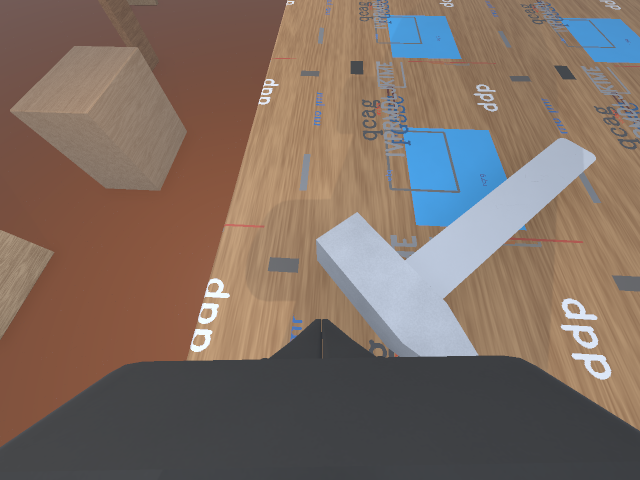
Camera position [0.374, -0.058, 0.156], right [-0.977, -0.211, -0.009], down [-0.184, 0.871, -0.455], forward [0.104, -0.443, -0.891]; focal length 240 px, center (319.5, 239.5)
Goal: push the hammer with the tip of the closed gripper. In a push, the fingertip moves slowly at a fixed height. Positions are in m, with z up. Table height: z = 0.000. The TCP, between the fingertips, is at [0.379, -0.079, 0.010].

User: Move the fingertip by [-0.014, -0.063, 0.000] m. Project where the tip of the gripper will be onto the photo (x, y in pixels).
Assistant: [360, 233]

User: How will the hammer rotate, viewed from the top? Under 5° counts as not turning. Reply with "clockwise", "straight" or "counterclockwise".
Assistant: clockwise
